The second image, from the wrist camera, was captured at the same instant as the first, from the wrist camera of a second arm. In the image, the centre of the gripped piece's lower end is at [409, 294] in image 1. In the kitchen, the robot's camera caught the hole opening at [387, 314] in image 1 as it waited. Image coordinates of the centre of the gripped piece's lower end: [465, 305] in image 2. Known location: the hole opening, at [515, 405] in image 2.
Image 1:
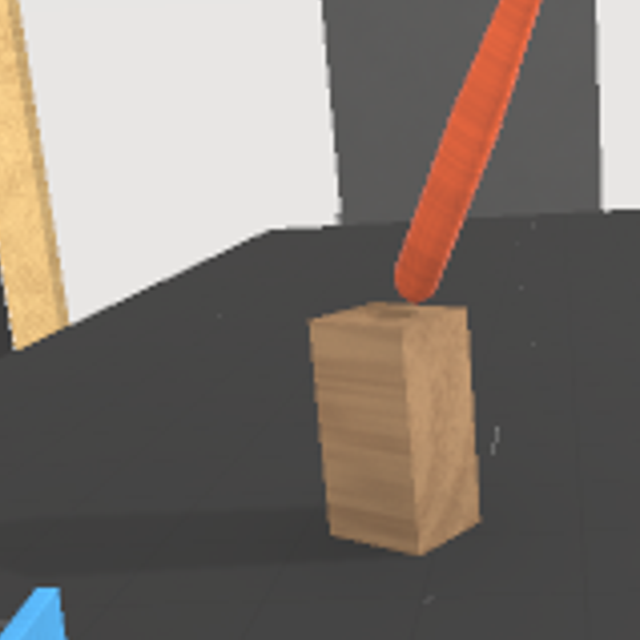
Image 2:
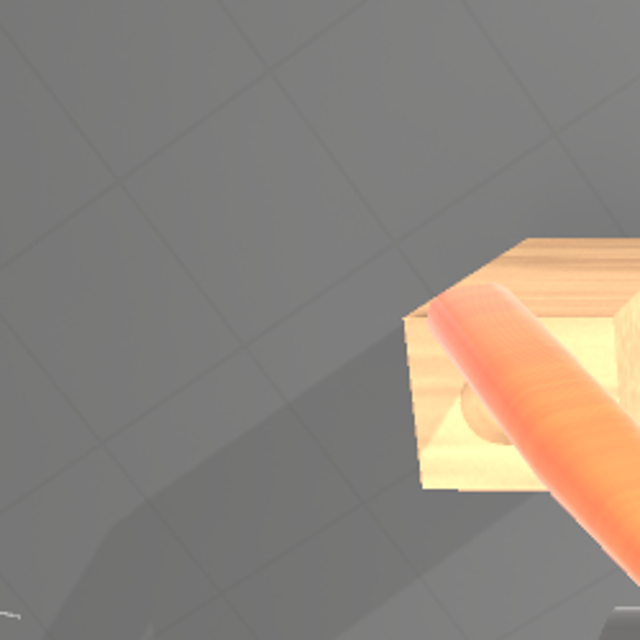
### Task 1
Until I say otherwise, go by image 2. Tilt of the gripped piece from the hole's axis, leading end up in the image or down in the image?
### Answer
up
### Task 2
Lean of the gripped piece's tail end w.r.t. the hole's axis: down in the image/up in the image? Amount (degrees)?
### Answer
4.9° down
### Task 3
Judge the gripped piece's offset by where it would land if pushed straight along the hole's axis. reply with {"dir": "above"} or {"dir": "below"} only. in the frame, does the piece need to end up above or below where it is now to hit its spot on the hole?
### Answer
{"dir": "below"}
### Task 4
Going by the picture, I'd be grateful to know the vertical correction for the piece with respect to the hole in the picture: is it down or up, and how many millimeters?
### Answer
Down, 15.1 mm
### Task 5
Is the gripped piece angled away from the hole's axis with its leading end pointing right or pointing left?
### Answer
left
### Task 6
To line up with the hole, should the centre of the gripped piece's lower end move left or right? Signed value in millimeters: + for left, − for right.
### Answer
-5.4
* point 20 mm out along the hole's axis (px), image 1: [381, 234]
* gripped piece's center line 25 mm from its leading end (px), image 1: [439, 216]
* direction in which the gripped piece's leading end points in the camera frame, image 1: [-0.33, 0.72, 0.61]
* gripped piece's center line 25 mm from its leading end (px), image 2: [516, 365]
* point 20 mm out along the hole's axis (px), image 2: [467, 453]
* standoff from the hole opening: 2.1 mm
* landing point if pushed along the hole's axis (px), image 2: [471, 302]
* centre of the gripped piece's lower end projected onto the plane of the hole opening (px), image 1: [410, 302]
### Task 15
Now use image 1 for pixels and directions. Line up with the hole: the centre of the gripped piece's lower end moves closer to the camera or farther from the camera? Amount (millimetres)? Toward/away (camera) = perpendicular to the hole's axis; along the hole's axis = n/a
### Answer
14.8 mm closer
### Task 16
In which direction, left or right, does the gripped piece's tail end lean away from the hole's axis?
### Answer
right
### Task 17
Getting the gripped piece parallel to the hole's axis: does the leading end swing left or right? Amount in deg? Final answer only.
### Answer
20.5° right
